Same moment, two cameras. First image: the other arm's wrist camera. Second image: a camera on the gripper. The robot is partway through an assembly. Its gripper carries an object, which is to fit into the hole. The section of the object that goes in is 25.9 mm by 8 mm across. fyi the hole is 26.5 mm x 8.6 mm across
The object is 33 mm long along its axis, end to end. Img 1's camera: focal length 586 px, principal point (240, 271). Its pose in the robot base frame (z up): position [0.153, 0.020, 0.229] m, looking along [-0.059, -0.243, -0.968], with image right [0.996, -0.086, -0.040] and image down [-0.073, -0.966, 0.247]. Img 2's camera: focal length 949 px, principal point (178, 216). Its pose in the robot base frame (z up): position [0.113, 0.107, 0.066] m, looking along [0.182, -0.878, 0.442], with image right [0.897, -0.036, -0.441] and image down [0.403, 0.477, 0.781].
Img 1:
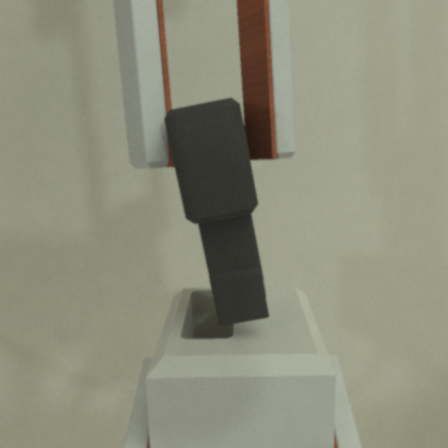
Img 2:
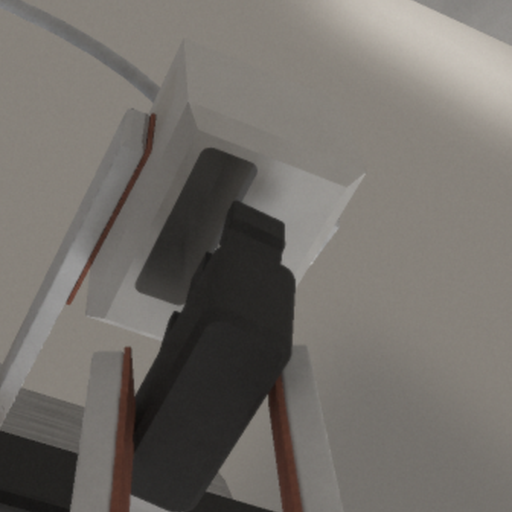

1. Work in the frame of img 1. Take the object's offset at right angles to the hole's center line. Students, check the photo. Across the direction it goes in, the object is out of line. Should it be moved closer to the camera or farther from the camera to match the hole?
Farther
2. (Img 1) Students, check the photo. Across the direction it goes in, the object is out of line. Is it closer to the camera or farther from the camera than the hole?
Closer
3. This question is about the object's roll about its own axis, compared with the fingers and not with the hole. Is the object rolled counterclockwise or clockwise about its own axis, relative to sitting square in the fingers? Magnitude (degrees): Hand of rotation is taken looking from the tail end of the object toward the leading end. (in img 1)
clockwise, 26 degrees
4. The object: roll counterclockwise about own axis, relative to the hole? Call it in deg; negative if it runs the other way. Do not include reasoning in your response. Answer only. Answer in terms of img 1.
0
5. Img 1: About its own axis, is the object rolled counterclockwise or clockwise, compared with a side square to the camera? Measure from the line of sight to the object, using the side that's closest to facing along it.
clockwise
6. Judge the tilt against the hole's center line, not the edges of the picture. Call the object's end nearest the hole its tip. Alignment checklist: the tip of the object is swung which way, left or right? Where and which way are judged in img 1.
right
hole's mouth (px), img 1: (209, 311)
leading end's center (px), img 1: (243, 299)
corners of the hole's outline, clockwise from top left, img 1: (191, 290), (233, 290), (233, 338), (179, 339)
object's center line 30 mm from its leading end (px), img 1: (209, 125)
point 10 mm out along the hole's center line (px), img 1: (208, 258)
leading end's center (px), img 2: (224, 274)
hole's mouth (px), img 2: (193, 230)
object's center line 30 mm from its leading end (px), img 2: (199, 404)
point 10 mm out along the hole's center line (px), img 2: (196, 269)
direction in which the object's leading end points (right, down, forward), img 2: [0.14, -0.45, 0.88]
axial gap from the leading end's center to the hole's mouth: 3 mm
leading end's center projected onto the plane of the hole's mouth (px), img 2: (223, 261)
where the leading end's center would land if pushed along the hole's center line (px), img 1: (244, 317)
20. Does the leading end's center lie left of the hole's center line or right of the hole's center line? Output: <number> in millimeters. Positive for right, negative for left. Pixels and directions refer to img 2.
4
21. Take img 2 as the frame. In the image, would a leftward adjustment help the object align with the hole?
Yes
